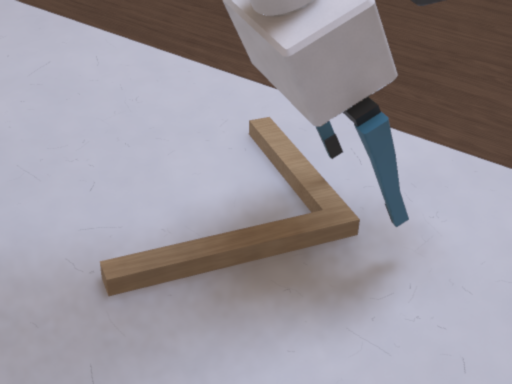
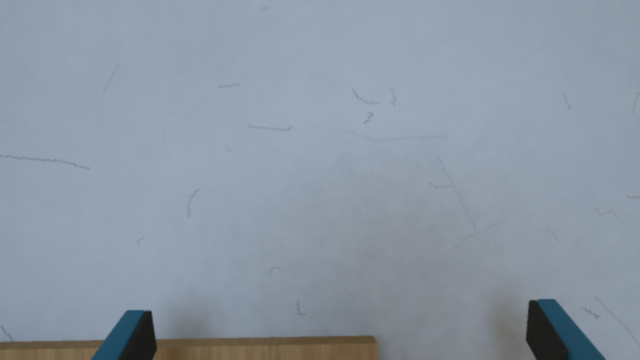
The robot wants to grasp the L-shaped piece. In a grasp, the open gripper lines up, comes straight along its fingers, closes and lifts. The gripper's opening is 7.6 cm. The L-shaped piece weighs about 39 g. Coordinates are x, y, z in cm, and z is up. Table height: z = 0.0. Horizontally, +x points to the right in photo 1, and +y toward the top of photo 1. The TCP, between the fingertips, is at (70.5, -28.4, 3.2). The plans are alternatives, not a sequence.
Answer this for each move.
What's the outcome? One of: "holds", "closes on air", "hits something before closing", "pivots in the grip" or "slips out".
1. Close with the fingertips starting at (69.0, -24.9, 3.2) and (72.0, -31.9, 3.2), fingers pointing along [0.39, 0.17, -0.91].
closes on air
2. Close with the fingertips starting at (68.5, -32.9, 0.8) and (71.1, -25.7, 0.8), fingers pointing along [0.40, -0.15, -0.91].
slips out
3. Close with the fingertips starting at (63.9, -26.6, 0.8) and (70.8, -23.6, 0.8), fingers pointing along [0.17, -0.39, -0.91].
holds
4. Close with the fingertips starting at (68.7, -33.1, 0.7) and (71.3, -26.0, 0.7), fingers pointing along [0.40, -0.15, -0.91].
slips out
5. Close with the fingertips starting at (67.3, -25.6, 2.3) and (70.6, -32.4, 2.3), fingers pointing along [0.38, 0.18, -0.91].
closes on air
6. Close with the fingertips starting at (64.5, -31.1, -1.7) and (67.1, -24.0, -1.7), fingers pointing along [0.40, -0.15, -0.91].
hits something before closing
